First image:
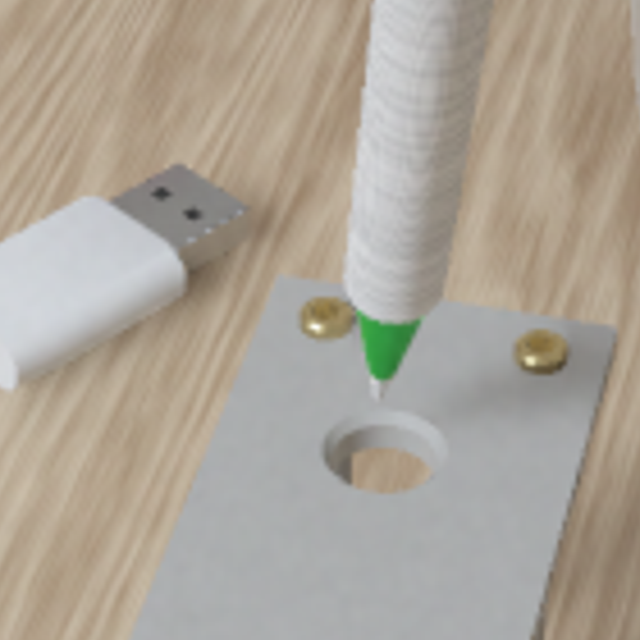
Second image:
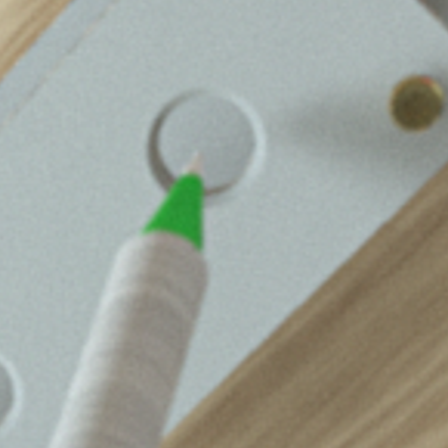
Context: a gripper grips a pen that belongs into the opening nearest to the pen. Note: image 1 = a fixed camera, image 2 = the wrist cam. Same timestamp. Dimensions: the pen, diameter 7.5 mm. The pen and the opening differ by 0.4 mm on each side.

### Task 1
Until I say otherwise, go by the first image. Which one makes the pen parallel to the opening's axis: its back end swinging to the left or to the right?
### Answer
Left
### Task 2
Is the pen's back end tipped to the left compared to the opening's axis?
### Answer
No
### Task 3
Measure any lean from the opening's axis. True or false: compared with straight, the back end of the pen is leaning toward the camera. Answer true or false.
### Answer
true
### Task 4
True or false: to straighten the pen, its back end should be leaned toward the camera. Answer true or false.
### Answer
false
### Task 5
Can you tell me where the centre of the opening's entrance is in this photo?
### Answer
[384, 450]
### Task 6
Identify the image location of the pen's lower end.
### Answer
[378, 395]
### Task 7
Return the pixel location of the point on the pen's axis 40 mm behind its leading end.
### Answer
[421, 89]
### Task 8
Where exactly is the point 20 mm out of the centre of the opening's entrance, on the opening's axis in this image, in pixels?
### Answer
[391, 249]
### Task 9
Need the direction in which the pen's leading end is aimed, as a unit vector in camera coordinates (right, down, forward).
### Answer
[-0.01, 0.39, 0.92]
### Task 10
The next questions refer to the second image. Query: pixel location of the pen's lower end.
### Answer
[199, 156]
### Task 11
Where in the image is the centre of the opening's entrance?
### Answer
[206, 148]
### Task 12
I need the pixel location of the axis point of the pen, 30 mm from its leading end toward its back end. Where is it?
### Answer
[128, 374]
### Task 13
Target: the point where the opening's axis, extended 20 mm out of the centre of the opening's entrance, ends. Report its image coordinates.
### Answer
[196, 210]
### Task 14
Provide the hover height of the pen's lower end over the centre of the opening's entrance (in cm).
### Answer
0.54 cm
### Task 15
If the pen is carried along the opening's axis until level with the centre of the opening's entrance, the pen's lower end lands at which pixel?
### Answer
[202, 140]
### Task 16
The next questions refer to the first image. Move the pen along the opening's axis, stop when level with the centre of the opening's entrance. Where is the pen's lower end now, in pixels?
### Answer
[376, 447]
